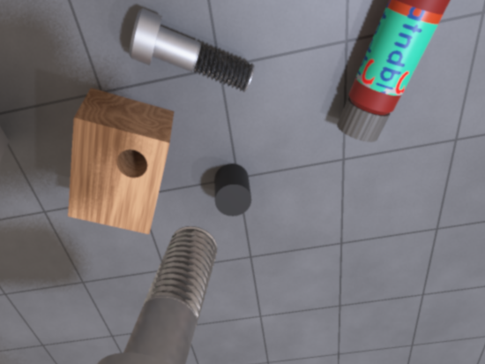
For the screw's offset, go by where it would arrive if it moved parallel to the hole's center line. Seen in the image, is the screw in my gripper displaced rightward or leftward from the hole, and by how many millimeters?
Rightward, 23 mm
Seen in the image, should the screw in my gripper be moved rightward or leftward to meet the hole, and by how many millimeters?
Leftward, 23 mm
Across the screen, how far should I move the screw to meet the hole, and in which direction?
23 mm to the left
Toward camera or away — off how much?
30 mm toward the camera.
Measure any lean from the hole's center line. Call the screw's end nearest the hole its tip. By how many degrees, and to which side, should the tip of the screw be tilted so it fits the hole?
10.6° to the left
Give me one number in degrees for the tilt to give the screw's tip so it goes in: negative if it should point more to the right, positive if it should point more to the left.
+10.6°
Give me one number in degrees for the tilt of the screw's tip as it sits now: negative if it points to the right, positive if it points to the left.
-10.6°
